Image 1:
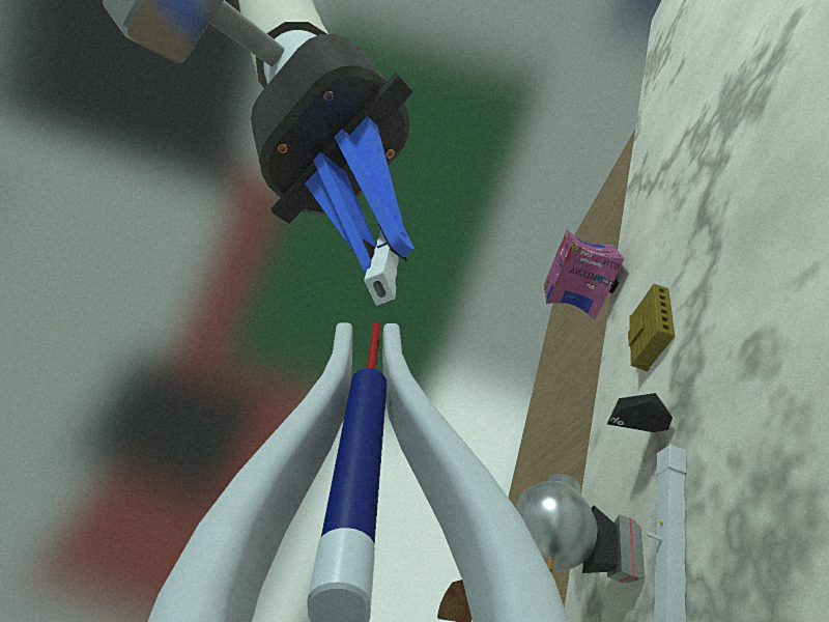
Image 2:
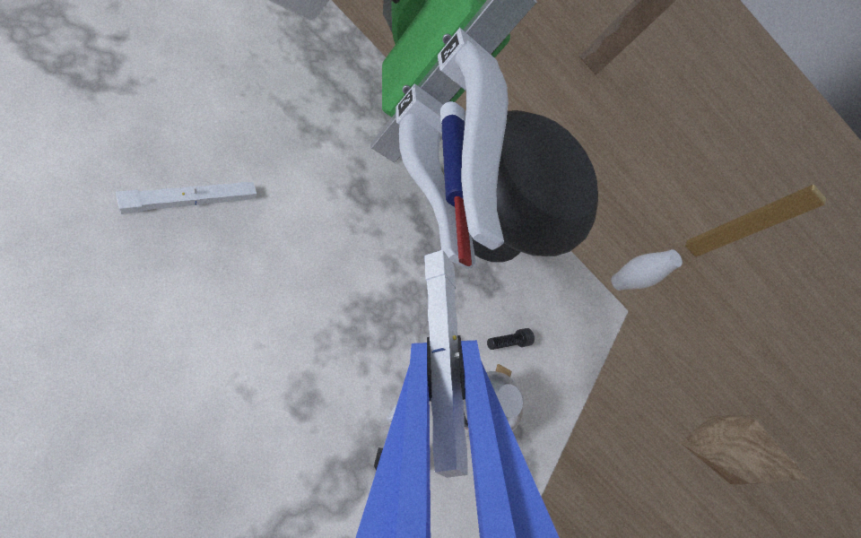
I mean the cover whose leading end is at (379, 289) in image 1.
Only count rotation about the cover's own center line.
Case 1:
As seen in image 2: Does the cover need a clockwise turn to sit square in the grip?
yes
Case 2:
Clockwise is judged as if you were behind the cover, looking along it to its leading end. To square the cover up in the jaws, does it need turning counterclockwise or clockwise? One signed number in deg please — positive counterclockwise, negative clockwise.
-22
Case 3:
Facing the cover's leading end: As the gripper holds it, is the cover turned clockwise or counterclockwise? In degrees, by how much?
clockwise, 22 deg
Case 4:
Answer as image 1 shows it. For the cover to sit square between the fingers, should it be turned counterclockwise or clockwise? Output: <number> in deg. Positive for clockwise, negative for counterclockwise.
-22
